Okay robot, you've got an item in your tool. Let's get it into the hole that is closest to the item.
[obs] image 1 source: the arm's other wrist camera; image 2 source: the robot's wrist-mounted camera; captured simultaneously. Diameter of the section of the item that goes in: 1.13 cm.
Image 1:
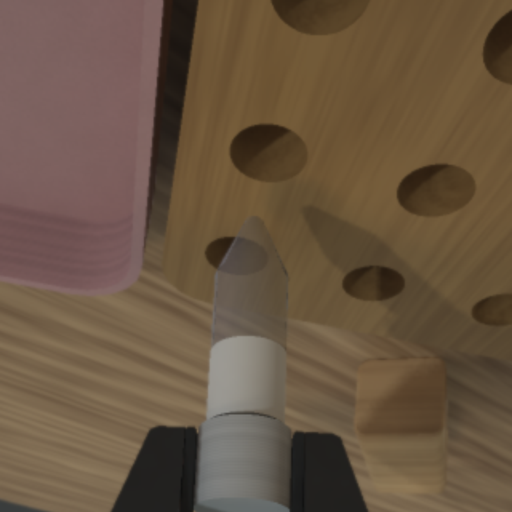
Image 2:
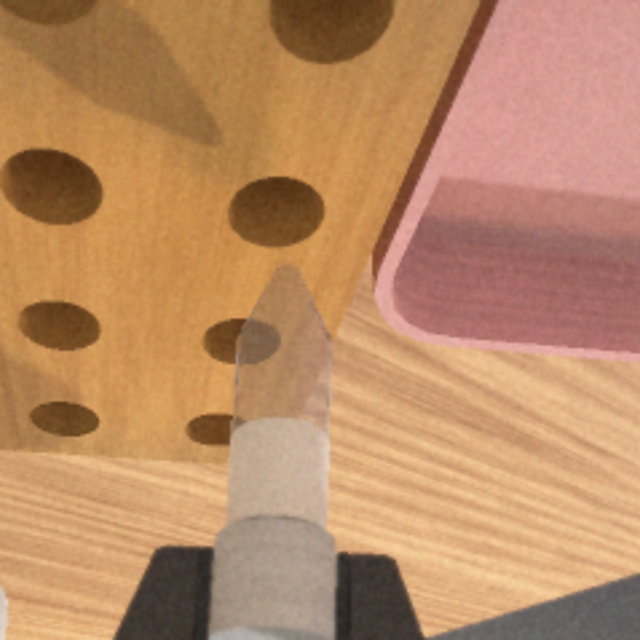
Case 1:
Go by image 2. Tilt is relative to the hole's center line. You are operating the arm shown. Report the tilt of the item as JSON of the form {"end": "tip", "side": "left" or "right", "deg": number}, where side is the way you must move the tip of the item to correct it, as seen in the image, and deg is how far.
{"end": "tip", "side": "left", "deg": 4}
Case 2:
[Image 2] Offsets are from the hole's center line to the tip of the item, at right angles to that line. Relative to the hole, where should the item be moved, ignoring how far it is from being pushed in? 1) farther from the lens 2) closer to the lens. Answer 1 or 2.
1
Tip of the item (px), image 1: (254, 221)
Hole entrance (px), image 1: (268, 154)
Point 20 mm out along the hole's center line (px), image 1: (255, 264)
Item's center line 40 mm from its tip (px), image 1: (243, 462)
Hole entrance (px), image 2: (276, 213)
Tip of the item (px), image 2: (287, 271)
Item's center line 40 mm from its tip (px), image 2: (273, 581)
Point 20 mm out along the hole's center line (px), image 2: (280, 350)
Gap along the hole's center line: 10.7 mm
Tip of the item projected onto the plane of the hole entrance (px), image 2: (285, 199)
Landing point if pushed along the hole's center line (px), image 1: (261, 165)
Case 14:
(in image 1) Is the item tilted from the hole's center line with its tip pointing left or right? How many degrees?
Left, 4 degrees
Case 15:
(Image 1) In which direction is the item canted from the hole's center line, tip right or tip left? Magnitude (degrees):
Left, 4 degrees
